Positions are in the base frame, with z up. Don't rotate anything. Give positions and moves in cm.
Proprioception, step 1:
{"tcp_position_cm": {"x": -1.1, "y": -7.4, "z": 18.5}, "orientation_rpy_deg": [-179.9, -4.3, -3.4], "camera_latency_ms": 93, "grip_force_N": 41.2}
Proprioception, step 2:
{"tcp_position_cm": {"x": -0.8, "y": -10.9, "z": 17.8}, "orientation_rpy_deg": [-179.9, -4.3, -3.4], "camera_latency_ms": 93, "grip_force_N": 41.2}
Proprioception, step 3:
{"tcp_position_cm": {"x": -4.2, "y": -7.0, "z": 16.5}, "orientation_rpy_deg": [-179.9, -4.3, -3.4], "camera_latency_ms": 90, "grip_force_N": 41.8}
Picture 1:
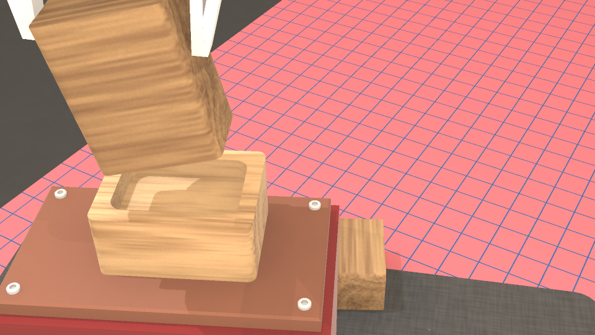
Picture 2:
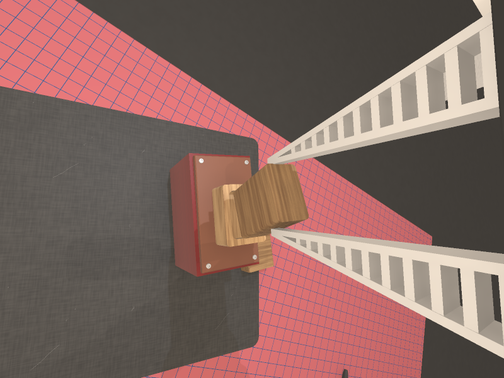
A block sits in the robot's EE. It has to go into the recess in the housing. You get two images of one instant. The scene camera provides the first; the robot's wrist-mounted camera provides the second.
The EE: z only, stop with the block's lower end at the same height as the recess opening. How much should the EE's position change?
{"x": 0.0, "y": 0.0, "z": -2.1}
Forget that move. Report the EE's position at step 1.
{"x": -1.1, "y": -7.4, "z": 18.5}
